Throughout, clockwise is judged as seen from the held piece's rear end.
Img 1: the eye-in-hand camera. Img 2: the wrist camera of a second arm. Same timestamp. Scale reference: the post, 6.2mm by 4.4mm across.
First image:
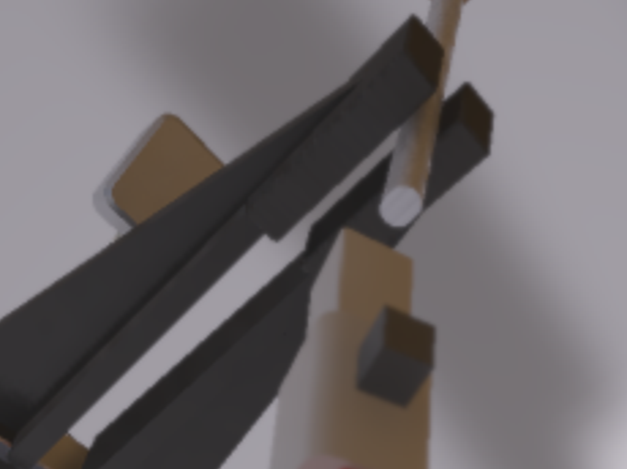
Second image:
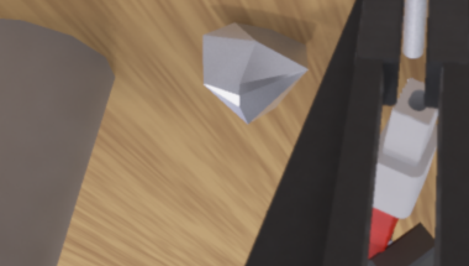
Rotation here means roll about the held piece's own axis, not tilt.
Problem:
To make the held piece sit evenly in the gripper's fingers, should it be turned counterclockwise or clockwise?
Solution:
Counterclockwise

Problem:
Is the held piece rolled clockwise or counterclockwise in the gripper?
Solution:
Clockwise

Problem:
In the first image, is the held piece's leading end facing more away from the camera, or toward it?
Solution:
Away
